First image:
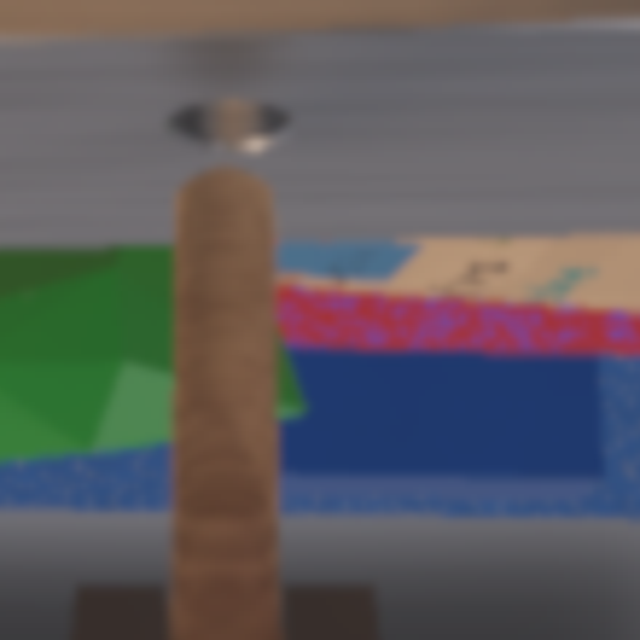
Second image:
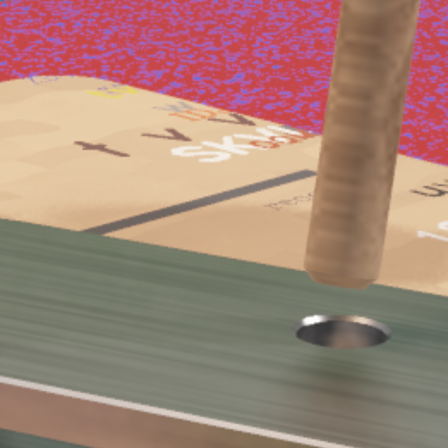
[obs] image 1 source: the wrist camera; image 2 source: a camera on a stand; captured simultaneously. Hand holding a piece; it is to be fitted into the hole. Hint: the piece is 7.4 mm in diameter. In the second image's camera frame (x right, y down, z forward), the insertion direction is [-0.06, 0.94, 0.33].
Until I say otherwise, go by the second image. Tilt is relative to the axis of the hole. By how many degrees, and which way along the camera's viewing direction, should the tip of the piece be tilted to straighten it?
13° away from the camera
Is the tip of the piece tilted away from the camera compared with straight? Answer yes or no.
no
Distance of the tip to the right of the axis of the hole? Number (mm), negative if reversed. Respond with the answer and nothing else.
0
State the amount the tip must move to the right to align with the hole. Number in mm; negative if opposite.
0
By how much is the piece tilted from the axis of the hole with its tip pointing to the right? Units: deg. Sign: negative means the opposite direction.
-6
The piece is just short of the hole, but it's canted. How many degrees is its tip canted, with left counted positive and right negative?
+6°
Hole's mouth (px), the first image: x=230, y=125
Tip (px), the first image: x=225, y=186
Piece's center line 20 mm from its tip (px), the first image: x=225, y=419
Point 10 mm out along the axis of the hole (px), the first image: x=231, y=251
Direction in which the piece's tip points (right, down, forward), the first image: [0.00, -0.87, 0.49]
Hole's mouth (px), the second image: x=341, y=331
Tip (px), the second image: x=339, y=284
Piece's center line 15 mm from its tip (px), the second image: x=362, y=130
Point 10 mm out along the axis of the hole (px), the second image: x=346, y=233
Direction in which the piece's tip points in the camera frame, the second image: [-0.15, 0.98, 0.11]
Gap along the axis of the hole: 5 mm
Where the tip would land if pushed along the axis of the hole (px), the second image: x=337, y=331
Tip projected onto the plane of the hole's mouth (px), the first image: x=224, y=126
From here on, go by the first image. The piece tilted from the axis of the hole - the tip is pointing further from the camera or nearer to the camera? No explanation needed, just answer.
Further
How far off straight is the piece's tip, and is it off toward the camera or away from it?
14°, away from the camera
